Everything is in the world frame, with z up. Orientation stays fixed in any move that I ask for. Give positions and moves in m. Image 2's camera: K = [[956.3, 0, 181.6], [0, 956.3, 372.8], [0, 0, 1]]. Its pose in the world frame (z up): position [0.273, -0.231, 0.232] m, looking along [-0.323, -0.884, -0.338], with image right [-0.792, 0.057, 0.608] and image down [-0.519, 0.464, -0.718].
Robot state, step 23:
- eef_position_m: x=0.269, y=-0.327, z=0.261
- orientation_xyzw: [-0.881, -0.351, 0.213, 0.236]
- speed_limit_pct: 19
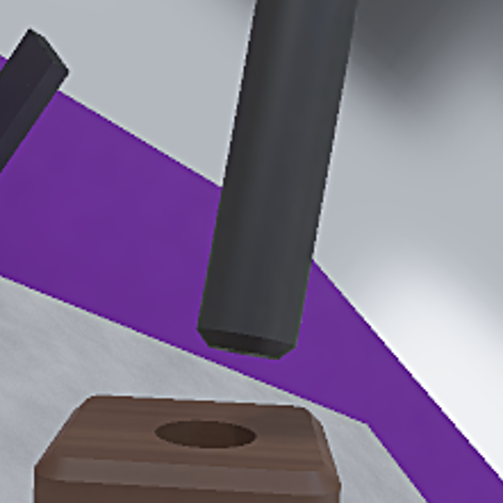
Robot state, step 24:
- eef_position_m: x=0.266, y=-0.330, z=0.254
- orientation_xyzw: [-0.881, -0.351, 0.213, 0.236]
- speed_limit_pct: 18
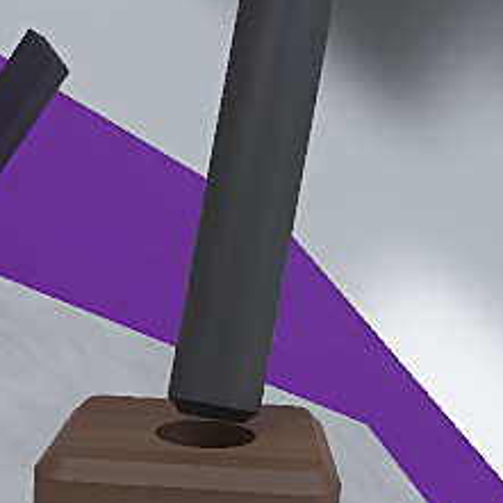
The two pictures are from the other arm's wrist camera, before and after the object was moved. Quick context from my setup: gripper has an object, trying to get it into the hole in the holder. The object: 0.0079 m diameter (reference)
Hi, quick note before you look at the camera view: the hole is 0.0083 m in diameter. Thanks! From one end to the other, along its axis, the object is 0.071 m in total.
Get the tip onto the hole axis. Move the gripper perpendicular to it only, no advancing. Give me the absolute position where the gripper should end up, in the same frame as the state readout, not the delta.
x=0.267, y=-0.328, z=0.254
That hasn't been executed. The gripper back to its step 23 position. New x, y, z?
x=0.269, y=-0.327, z=0.261
